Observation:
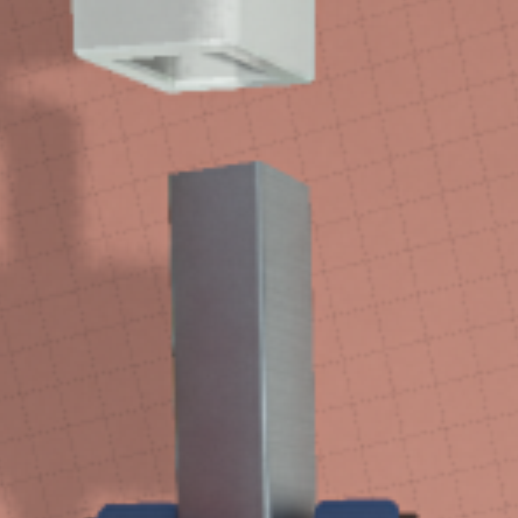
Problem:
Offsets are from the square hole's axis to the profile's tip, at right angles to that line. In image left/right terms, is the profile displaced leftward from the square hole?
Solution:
No

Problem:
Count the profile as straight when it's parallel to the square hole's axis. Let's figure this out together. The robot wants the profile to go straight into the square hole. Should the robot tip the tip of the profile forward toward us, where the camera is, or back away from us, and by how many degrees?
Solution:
Forward toward us, 7 degrees.

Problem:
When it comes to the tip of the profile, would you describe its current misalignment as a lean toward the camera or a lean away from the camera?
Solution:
Away
